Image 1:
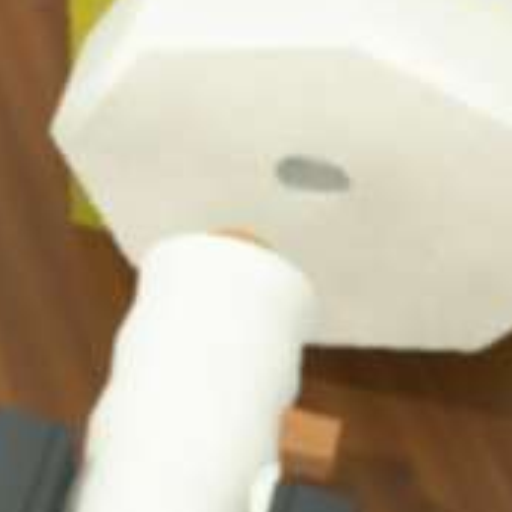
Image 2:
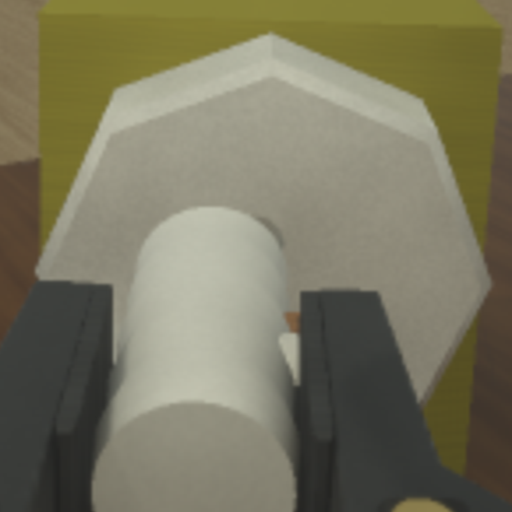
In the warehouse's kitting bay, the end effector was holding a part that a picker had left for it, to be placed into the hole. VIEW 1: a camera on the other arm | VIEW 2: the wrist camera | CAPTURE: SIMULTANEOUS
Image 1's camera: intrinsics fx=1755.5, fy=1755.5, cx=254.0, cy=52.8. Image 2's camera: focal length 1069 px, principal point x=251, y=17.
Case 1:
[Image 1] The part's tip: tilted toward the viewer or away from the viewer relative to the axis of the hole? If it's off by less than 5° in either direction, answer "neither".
neither
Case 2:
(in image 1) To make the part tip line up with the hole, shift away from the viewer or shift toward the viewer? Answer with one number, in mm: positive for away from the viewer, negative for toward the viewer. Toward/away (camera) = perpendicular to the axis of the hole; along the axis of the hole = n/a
+3.8
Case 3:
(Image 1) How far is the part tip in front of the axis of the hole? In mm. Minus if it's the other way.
+3.8
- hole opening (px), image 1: x=312, y=178
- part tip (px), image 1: x=239, y=251
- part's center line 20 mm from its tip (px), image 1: x=195, y=405
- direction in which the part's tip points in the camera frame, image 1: [0.23, -0.74, 0.63]
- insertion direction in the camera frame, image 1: [0.23, -0.76, 0.61]
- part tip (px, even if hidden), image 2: x=212, y=261
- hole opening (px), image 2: x=253, y=243
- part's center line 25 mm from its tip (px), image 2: x=205, y=354
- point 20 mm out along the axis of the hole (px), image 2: x=253, y=308
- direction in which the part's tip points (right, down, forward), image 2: [0.00, -0.20, 0.98]
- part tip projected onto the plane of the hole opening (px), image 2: x=216, y=217
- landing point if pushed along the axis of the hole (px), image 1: x=269, y=148
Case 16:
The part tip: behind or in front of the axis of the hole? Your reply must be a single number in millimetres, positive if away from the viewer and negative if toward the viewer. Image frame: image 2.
-4.1
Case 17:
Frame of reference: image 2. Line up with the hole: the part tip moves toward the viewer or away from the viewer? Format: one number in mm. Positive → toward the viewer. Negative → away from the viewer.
-4.1
